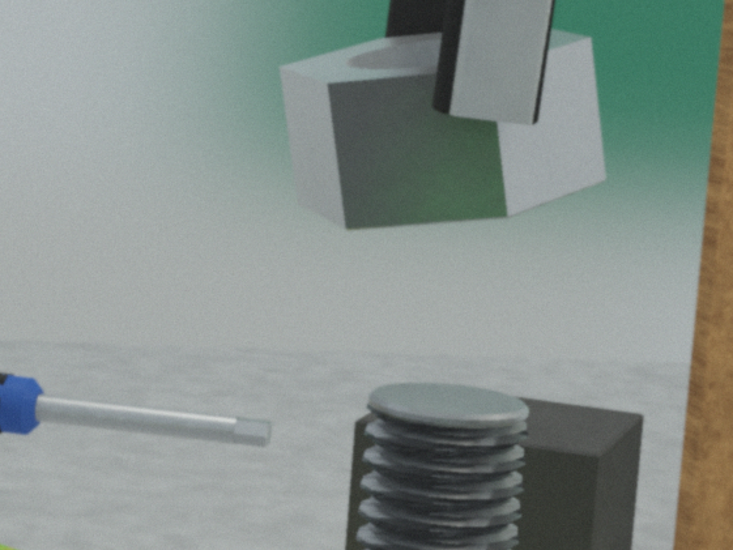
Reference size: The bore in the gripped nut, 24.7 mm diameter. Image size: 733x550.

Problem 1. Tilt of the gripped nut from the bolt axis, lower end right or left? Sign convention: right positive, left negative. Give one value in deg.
11

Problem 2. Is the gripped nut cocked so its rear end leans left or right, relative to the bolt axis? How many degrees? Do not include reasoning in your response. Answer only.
Left, 11°

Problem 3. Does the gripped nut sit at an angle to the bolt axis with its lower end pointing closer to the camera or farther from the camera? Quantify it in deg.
Farther, 5°

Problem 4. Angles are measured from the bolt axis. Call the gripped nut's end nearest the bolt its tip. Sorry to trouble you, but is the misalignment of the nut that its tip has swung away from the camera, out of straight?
Yes

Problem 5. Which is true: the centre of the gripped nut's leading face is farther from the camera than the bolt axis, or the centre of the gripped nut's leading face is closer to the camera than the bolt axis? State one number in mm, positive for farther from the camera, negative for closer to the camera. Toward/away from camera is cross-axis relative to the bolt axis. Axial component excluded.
-0.3
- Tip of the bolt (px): (448, 398)
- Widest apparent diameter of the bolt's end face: 152 px
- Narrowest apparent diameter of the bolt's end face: 29 px
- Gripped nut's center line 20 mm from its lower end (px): (432, 55)
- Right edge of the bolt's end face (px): (524, 404)
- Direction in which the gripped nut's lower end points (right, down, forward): [0.13, 0.97, 0.19]
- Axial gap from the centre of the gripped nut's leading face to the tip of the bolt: 29.3 mm
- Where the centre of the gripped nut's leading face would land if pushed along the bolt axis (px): (432, 397)
